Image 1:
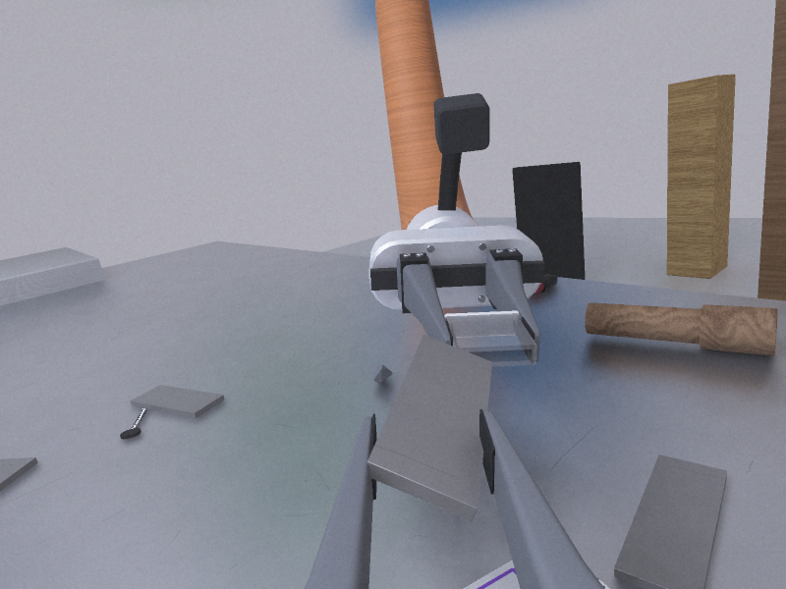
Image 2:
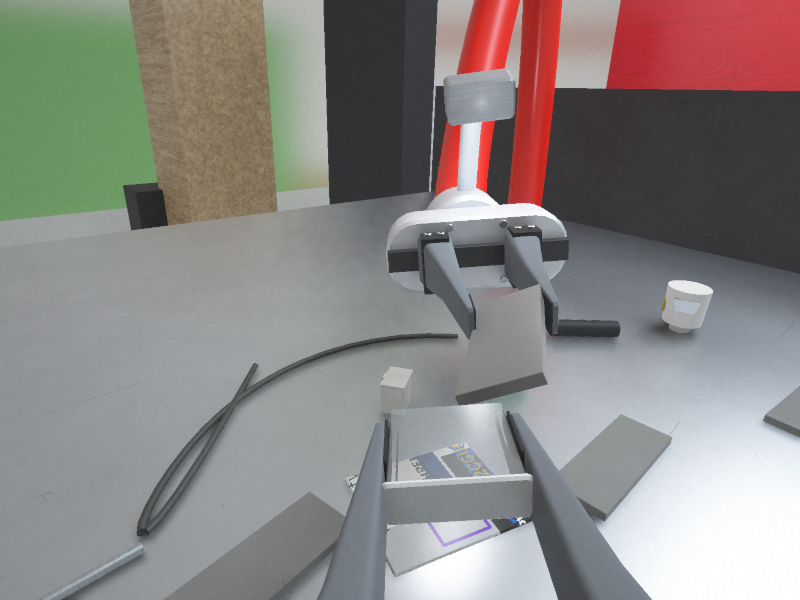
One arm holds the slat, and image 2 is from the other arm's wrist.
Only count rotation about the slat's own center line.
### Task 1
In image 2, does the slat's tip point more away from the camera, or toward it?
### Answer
toward
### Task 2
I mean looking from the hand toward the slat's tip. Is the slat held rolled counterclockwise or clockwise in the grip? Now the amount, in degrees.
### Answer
clockwise, 21°
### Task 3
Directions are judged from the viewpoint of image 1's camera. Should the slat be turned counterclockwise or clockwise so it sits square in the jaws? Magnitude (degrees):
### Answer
counterclockwise, 21°
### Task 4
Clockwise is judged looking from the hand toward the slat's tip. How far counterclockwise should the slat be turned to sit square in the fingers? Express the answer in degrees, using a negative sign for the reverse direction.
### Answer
21
